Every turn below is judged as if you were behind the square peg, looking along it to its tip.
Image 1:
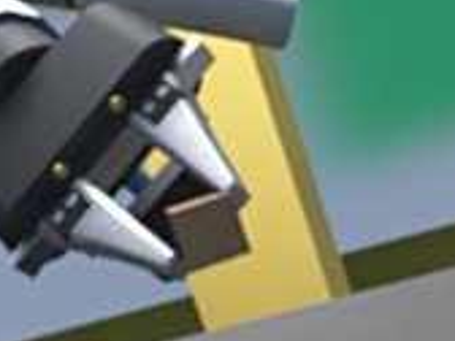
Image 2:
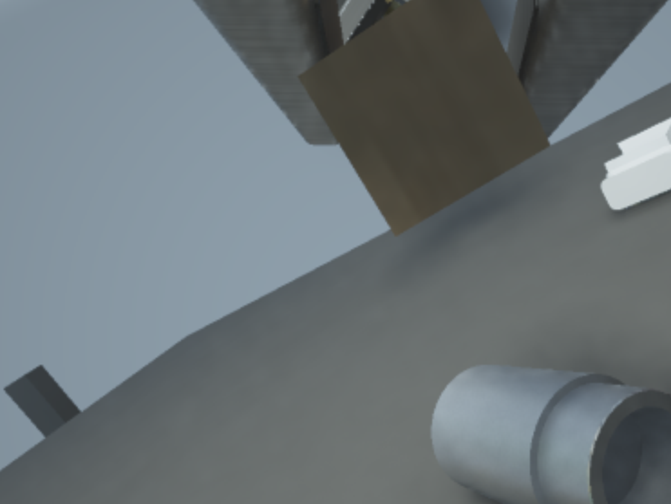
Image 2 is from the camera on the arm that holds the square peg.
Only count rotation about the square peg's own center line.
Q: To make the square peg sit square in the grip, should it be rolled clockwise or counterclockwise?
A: clockwise
